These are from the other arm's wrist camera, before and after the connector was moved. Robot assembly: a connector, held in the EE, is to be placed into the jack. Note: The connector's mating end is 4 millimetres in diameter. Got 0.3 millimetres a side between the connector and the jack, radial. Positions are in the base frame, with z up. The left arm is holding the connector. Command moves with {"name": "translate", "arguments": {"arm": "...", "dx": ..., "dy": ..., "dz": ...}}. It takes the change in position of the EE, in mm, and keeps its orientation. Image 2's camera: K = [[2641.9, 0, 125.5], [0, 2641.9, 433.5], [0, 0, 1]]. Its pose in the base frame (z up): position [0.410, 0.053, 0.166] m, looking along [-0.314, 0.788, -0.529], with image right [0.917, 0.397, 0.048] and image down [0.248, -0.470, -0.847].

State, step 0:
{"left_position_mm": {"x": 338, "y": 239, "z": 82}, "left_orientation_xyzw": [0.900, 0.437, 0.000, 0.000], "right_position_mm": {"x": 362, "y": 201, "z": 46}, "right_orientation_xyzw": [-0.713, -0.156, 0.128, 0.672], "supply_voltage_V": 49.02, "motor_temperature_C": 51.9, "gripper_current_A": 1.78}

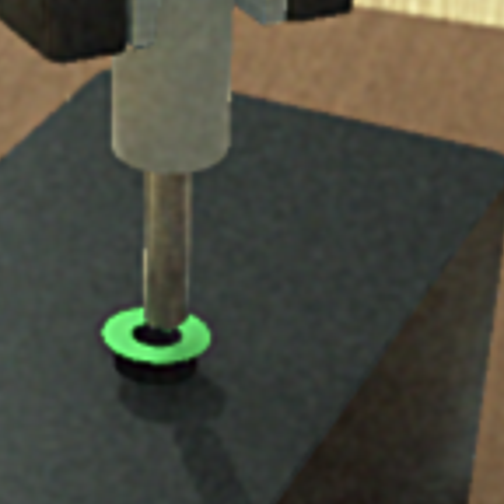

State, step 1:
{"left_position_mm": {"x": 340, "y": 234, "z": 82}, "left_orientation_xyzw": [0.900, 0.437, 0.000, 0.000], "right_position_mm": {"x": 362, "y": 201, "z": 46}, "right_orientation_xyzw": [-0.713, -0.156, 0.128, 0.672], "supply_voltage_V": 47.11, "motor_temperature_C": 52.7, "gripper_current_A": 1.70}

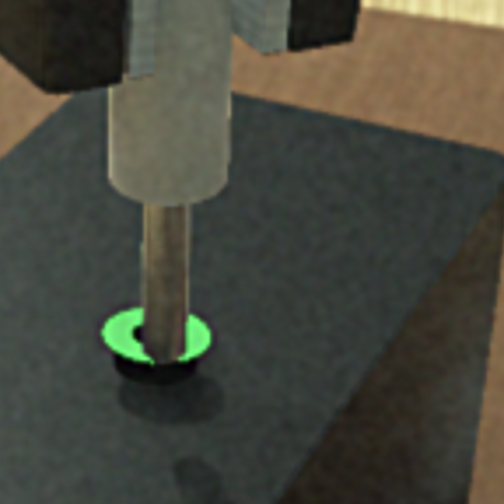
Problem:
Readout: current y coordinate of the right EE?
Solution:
201
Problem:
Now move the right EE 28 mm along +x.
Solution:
{"name": "translate", "arguments": {"arm": "right", "dx": 28, "dy": 0, "dz": 0}}
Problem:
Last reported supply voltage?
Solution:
47.11 V
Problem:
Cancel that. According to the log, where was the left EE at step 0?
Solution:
{"x": 338, "y": 239, "z": 82}
